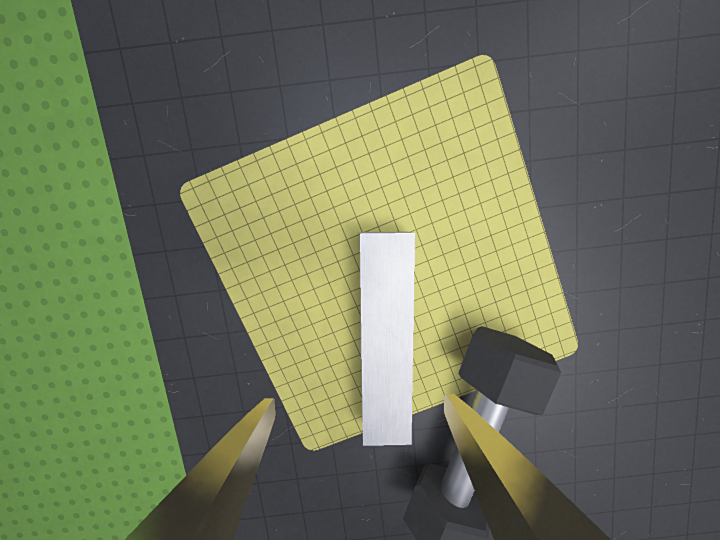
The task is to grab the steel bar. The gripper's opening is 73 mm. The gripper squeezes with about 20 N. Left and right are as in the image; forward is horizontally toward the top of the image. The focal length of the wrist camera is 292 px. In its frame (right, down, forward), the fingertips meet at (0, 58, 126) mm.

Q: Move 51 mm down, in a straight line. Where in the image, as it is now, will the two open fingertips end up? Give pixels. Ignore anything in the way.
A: (298, 354) and (419, 351)

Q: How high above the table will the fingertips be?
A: 74 mm

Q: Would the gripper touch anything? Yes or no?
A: No

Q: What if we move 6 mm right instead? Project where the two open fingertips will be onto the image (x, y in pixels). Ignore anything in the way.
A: (288, 406) and (457, 402)

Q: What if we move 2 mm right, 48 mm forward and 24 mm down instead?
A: (287, 285) and (437, 282)

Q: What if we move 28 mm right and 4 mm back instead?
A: (339, 415) and (506, 410)

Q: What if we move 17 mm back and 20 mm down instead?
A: (287, 411) and (430, 408)
